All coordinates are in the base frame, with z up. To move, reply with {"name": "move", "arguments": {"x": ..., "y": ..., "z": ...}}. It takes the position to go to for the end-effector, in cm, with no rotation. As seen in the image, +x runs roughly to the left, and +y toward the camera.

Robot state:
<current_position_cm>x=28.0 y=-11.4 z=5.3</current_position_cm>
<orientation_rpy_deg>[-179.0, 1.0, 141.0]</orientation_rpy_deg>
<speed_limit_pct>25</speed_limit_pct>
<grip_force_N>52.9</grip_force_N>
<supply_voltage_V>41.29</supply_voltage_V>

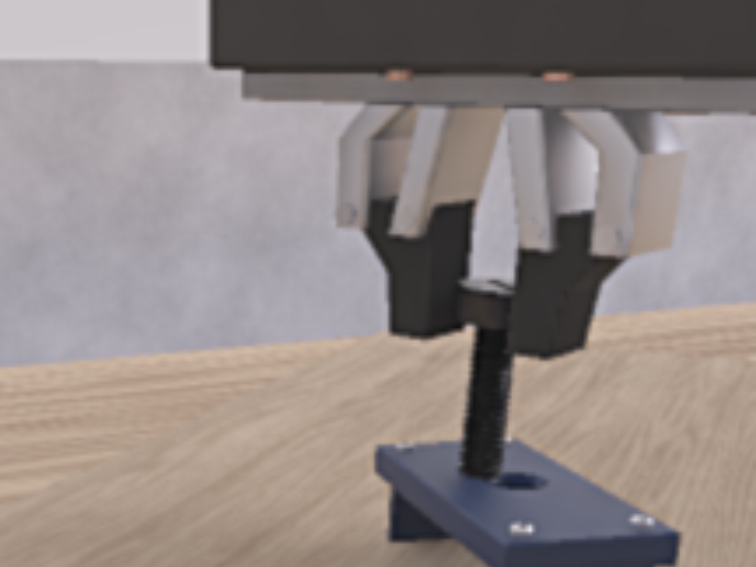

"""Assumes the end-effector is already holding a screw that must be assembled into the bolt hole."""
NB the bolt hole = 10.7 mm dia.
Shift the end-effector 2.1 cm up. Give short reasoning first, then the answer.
Now at x=28.0 y=-11.4 z=5.3
Move by x=0.0 y=0.0 z=2.1
x: 28.0 + 0.0 = 28.0
y: -11.4 + 0.0 = -11.4
z: 5.3 + 2.1 = 7.4
=> {"name": "move", "arguments": {"x": 28.0, "y": -11.4, "z": 7.4}}
